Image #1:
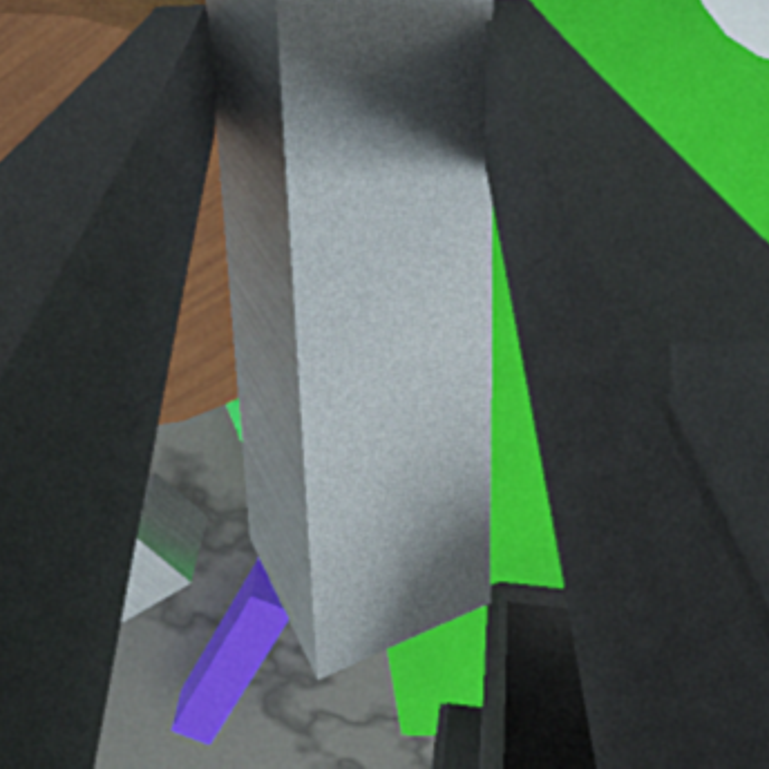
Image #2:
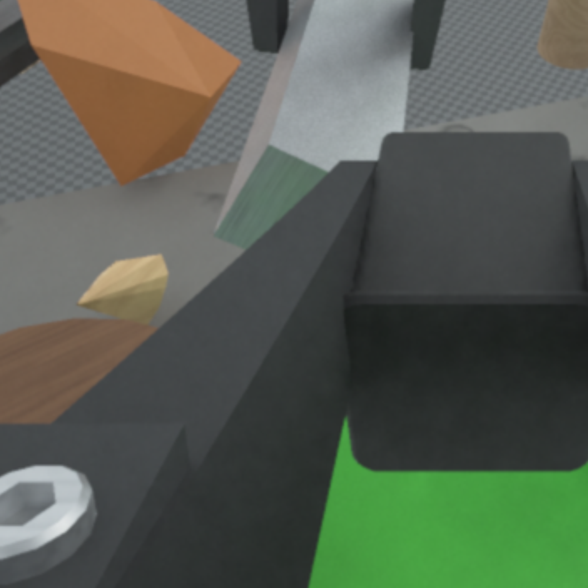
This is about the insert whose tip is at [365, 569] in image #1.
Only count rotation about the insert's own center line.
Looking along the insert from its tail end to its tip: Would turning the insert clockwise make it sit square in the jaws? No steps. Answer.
Yes
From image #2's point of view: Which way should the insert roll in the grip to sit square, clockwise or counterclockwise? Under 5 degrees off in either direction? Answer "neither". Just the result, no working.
Counterclockwise
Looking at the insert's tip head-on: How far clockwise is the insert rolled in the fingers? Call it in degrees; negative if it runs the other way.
24.5
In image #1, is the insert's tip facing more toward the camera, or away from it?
Away
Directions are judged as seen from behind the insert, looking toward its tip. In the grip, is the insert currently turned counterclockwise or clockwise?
Counterclockwise
